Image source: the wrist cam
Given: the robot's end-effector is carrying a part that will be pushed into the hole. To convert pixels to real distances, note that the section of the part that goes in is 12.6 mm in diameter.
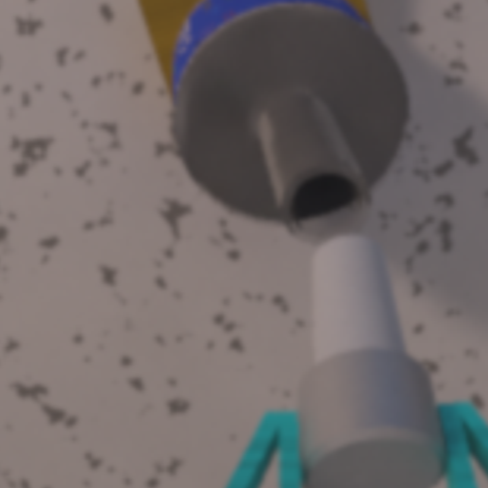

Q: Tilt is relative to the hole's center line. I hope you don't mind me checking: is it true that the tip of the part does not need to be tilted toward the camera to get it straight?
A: Yes
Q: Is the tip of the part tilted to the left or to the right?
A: The tip is tilted to the right.
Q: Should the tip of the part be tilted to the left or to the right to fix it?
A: The tip should be tilted to the left.
